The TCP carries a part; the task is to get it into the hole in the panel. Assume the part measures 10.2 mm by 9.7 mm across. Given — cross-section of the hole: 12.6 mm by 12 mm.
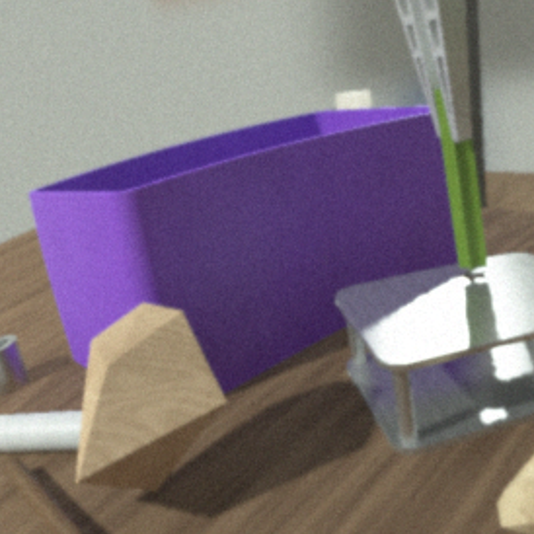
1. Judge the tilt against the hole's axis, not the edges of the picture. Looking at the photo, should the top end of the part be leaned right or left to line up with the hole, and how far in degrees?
Right, 3.9°

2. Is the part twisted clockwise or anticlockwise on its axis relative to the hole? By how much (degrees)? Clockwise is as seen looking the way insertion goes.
Unclear from this view: somewhere between 5.0 deg clockwise and 27.0 deg anticlockwise. A closer look or another angle would help.

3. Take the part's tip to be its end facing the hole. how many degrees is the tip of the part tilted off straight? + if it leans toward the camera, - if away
-7.2°

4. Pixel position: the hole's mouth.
(473, 275)

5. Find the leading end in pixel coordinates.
(474, 265)

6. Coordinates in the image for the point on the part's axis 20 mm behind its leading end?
(467, 212)

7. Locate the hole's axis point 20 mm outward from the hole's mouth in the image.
(470, 221)

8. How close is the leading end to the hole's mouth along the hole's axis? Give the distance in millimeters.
4.1 mm

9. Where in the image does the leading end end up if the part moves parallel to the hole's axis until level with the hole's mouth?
(475, 275)
